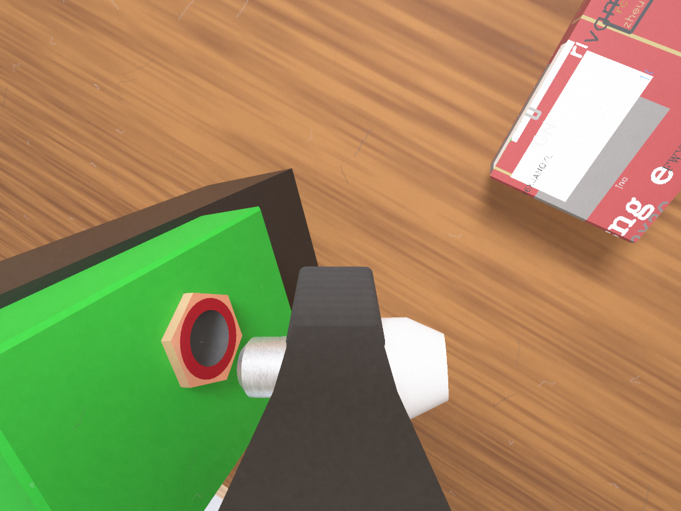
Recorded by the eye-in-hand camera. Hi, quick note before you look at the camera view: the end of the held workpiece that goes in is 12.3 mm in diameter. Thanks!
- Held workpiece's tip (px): [246, 366]
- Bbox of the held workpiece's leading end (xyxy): [236, 345, 254, 388]
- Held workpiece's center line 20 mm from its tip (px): [338, 366]
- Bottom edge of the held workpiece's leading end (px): [245, 387]
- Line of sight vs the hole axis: 48 degrees
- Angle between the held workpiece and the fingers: 80 degrees
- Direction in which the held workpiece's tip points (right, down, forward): [-0.98, 0.06, 0.20]
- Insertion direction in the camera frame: [-0.91, 0.09, 0.39]
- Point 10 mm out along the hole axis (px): [247, 337]
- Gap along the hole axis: 10.1 mm
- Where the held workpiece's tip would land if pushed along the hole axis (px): [208, 365]
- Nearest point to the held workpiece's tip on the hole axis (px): [247, 337]

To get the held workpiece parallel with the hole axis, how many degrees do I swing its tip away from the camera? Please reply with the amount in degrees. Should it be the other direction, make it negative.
12

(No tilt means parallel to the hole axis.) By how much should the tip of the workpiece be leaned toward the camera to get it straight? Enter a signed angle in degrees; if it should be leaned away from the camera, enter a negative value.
-12°

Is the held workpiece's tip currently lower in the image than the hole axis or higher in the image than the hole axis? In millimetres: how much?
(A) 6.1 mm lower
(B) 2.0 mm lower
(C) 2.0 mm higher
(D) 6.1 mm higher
A

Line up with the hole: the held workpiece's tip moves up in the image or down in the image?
Up
